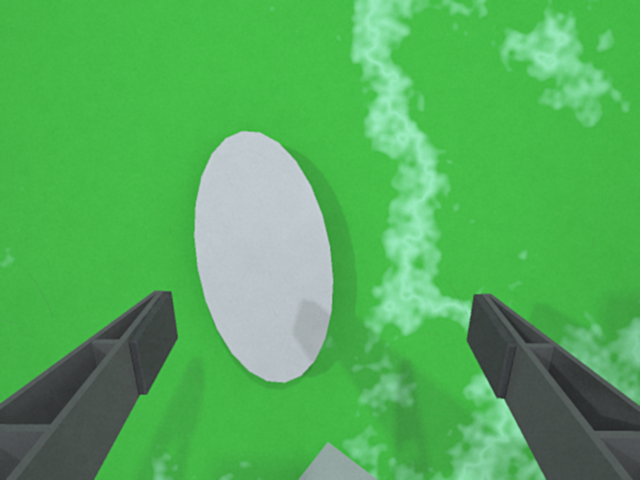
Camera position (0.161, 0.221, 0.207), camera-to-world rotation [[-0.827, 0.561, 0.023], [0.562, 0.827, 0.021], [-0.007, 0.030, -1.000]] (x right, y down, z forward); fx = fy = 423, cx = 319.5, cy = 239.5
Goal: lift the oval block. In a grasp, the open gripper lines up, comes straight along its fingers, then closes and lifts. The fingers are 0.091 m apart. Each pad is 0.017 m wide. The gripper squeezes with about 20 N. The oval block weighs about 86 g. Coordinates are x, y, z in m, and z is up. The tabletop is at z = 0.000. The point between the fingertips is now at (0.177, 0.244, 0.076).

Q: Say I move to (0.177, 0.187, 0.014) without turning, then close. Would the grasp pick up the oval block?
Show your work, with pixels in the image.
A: Open fingertips: (150, 184) and (350, 186)
Their height above the table: 0.014 m
Way in: clear.
The fingers overlap it by 0.007 m from their tips.
Width at the pads: 0.054 m
Once gripped, the pads press on it about 20° from head-on.
Weight: about 86 g
Center of mass: (266, 256)
The pads can hold that.
Answer: Yes

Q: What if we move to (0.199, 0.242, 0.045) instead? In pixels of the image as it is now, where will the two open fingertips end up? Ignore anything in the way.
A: (152, 324) and (389, 327)

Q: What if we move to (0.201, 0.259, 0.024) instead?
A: (190, 349) and (399, 351)
